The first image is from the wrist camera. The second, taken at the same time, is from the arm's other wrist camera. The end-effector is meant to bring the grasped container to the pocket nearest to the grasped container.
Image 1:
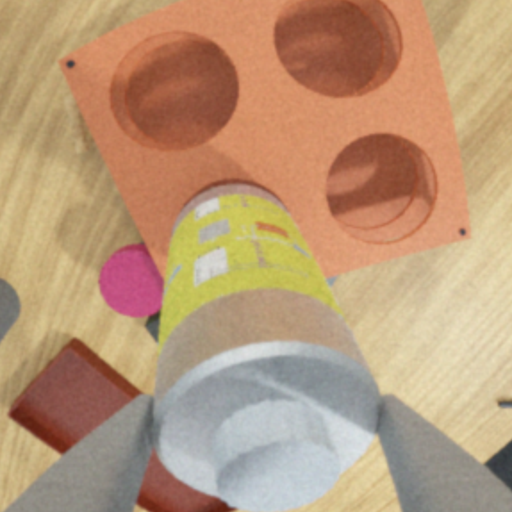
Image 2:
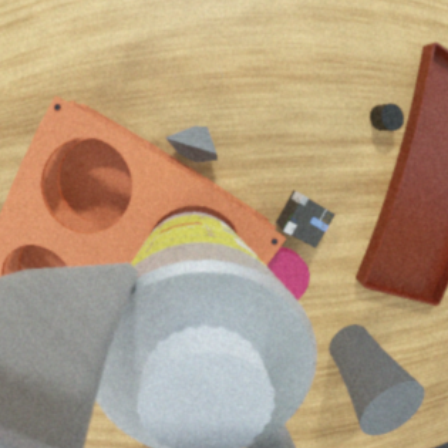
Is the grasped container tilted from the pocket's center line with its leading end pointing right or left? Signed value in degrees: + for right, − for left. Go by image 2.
-1

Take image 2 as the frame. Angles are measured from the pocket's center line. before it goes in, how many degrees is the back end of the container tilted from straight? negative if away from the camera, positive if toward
+7°

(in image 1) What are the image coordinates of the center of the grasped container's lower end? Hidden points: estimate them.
(233, 242)

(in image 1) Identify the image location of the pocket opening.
(234, 236)

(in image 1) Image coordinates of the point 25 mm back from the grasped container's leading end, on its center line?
(237, 265)

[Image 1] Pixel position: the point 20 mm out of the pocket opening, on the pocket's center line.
(233, 248)

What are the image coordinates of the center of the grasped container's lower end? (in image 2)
(192, 262)

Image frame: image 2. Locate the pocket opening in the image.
(194, 253)

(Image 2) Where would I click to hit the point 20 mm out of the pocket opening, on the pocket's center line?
(194, 264)

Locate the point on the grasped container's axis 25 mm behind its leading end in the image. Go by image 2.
(193, 274)

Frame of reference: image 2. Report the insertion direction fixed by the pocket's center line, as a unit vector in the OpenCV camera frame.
[-0.02, -0.33, 0.95]

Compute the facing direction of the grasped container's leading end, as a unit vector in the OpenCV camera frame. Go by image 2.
[-0.04, -0.21, 0.98]

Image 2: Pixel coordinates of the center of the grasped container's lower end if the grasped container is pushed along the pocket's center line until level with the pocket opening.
(192, 254)

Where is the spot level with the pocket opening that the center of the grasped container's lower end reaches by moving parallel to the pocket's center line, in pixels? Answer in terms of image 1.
(233, 233)

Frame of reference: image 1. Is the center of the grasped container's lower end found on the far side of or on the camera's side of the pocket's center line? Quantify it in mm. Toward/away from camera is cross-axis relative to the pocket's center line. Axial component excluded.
1.4 mm to the camera's side

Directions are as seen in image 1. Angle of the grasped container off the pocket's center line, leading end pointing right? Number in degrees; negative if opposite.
-5

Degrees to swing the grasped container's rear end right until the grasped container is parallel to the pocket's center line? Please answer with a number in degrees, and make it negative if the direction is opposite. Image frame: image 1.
-5
